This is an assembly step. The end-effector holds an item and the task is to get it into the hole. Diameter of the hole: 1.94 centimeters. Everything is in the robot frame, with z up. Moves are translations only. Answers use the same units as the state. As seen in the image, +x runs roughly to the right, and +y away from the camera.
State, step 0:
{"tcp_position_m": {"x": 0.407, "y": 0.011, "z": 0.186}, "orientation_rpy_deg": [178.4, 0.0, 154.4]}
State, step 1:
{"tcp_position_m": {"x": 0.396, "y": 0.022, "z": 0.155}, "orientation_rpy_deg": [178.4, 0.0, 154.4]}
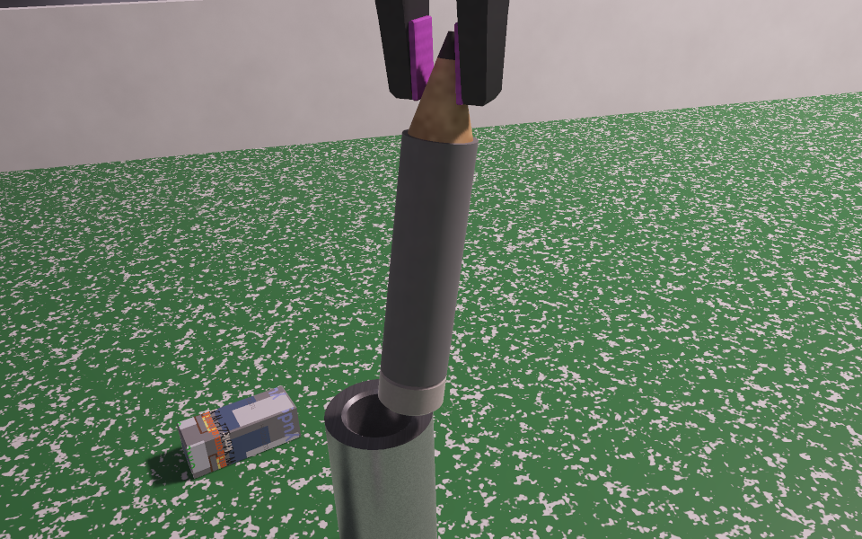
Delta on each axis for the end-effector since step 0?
{"x": -0.011, "y": 0.011, "z": -0.031}
